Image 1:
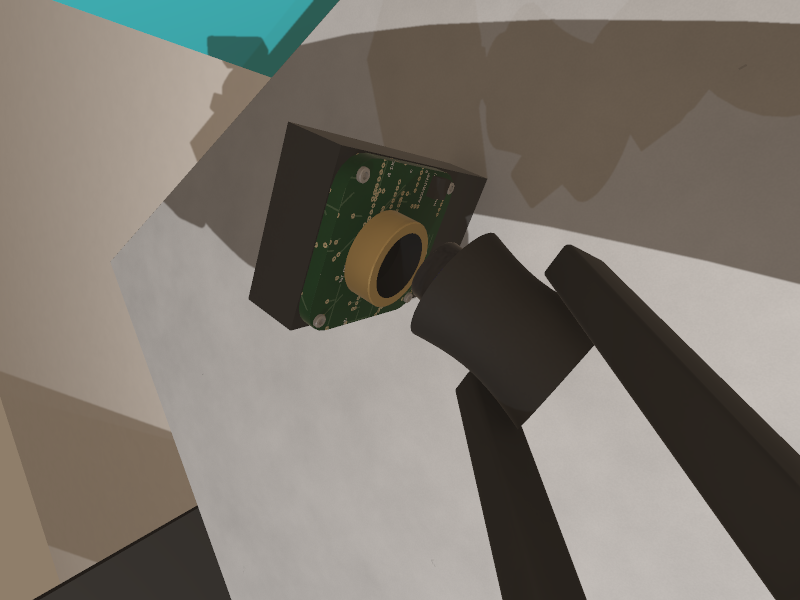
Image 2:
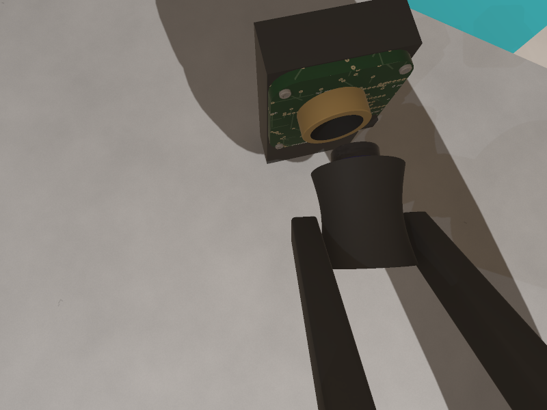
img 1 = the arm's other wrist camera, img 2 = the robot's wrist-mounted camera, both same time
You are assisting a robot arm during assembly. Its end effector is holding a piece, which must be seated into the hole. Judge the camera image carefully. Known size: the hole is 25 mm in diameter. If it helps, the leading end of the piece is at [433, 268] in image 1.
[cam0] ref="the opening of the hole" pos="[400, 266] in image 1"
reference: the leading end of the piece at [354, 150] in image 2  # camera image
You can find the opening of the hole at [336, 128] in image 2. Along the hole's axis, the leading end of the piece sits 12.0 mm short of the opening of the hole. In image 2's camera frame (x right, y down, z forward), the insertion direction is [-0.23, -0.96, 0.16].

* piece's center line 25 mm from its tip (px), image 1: [491, 315]
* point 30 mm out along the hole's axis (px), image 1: [472, 307]
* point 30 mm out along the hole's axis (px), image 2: [354, 189]
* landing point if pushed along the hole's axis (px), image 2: [347, 126]
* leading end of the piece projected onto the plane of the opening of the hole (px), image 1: [405, 252]
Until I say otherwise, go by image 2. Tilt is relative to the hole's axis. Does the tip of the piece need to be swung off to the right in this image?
No.
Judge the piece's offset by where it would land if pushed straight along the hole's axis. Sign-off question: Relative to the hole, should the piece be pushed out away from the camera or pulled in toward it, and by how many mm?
In toward the camera, 2 mm
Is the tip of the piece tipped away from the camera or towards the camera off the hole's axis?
away
